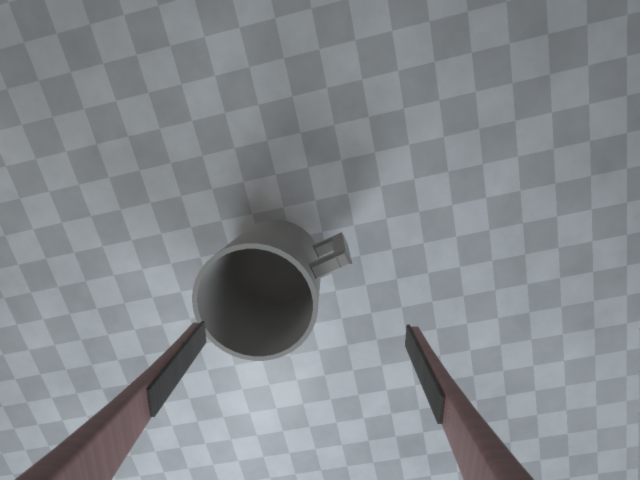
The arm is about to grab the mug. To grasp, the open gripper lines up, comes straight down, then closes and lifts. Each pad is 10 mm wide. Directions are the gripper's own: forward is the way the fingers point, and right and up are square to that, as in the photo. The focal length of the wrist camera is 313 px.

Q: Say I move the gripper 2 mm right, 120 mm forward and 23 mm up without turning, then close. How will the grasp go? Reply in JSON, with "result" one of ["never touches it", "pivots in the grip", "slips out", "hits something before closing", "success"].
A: {"result": "hits something before closing"}

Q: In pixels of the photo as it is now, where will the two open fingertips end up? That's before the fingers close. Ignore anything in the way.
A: (264, 227) and (374, 228)

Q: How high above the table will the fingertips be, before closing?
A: 42 mm
